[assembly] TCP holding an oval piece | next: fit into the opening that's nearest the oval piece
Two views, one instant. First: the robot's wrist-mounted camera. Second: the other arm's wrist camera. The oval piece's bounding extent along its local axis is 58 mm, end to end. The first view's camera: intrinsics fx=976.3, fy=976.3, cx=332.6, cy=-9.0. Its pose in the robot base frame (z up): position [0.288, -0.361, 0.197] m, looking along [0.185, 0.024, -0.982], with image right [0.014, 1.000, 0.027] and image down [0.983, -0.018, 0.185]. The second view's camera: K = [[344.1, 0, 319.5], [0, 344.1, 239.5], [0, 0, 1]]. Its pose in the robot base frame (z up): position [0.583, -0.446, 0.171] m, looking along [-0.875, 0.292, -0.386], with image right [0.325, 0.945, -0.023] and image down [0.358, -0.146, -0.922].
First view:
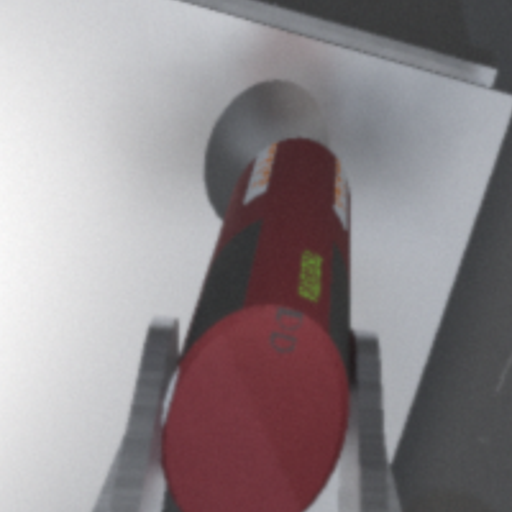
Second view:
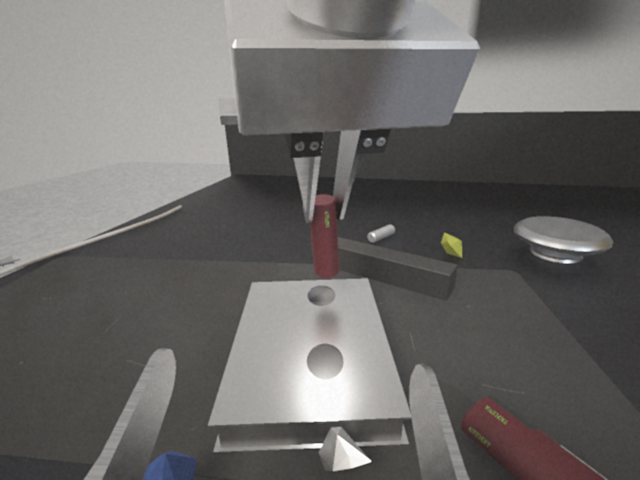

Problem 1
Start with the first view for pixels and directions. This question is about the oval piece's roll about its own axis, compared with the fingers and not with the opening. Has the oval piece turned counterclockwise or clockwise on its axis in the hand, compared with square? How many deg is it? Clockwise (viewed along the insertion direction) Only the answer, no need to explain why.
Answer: clockwise, 10 degrees

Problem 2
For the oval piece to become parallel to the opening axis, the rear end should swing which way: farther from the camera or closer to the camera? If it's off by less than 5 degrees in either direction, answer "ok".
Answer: ok

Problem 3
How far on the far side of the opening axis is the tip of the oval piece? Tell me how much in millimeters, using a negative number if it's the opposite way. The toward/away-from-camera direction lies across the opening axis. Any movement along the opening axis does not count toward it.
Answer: 1.4

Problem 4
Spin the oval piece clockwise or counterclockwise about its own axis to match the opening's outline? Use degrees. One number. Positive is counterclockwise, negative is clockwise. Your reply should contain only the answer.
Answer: -1

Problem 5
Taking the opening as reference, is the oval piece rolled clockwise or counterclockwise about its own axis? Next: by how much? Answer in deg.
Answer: counterclockwise, 1 degree

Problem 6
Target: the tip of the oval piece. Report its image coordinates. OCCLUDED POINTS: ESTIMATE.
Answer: (288, 217)

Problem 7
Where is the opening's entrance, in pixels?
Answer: (266, 158)

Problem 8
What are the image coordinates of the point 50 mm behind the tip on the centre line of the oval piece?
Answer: (259, 389)

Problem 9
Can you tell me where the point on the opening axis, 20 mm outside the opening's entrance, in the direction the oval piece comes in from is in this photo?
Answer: (261, 200)

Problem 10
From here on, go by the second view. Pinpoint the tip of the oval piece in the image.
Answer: (326, 270)

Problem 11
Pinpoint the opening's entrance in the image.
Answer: (321, 295)

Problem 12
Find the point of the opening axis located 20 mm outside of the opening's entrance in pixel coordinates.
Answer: (320, 273)

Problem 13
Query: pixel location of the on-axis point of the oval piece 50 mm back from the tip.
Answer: (322, 209)

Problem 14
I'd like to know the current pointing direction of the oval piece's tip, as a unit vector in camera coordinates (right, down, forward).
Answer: [0.07, 0.92, 0.39]

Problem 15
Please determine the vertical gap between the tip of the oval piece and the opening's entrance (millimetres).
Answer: 23.0 mm

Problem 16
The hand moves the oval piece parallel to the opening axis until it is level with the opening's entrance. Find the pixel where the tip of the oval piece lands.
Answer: (327, 295)

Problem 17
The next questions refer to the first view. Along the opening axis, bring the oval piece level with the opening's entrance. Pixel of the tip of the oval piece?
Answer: (290, 167)
